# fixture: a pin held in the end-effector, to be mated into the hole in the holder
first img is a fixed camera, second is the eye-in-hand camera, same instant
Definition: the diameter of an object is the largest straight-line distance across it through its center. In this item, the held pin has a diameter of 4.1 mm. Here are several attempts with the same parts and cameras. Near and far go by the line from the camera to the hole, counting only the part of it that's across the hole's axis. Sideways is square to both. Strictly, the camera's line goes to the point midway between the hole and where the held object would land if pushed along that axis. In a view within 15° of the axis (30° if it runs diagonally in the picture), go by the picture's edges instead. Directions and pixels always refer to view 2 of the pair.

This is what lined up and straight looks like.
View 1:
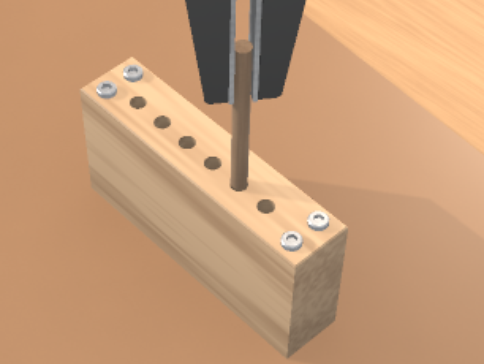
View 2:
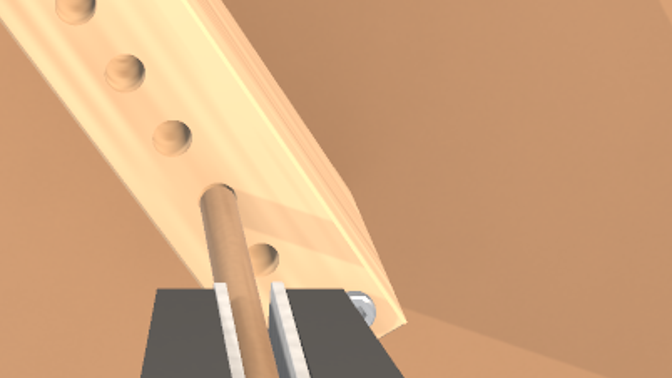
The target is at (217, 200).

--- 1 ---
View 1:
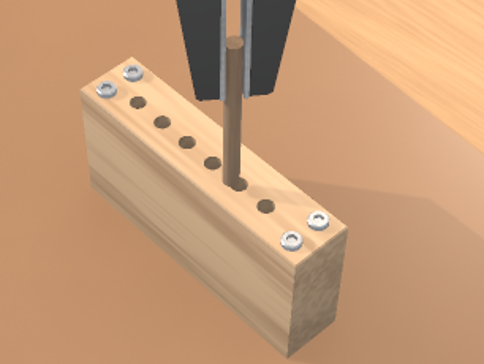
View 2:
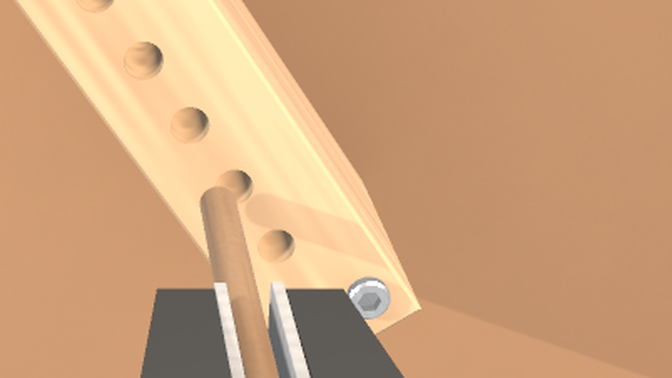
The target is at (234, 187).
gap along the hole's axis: 2.6 mm

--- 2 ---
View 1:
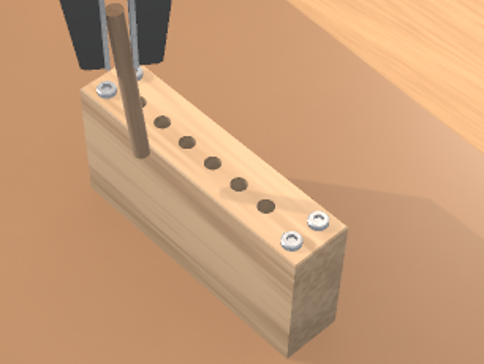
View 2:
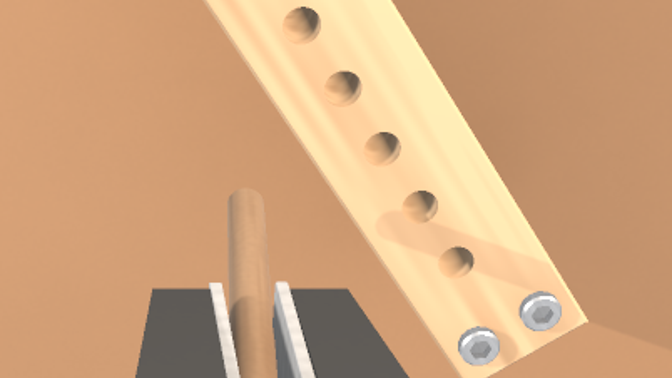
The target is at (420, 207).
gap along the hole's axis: 9.4 mm
